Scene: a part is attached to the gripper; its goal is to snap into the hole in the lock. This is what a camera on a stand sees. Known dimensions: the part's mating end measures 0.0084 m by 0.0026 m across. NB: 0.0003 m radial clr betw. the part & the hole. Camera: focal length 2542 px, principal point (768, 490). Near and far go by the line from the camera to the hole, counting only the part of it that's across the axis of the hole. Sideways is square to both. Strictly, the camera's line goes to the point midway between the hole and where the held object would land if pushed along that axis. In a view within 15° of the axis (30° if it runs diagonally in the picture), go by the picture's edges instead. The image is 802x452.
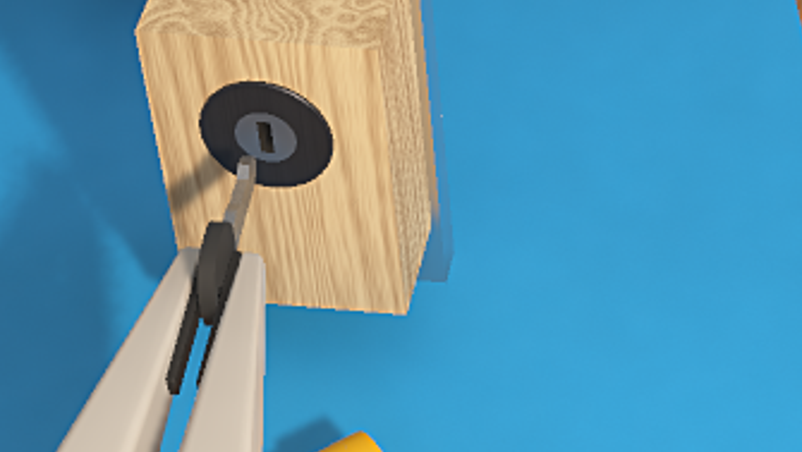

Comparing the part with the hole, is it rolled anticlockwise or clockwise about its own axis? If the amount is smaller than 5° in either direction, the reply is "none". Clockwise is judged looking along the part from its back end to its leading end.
none
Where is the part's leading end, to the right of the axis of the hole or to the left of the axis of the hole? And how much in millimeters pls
Left, 1.6 mm
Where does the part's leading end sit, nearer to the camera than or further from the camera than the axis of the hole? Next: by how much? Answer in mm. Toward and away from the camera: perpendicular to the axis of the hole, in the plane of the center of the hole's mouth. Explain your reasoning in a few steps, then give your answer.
Leading end at (249, 160), hole at (265, 137)
Gap along the axis ≈ 12.4 mm
Pushed straight in, it lands at (262, 126)
Its miss has a component of 9.1 px nearer to the camera
Scale that way ≈ 3.18 px/mm
Offset = 9.1 / 3.18 = 2.9 mm
=> Nearer, 2.9 mm
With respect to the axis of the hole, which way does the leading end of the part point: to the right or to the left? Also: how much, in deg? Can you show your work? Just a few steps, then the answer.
Leading end at (249, 160)
30 mm back along its center line: (225, 247)
If it were straight, that would be at (218, 248)
The difference has a component of 6.3 px to the right
At about 4.66 px/mm, that's 6.3 / 4.66 = 1.4 mm
Its back end leans asin(1.4 / 30) = 3° that way, so its leading end points to the left
=> Left, 3°
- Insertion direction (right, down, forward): [0.09, -0.73, 0.67]
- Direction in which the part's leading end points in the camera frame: [0.04, -0.73, 0.69]
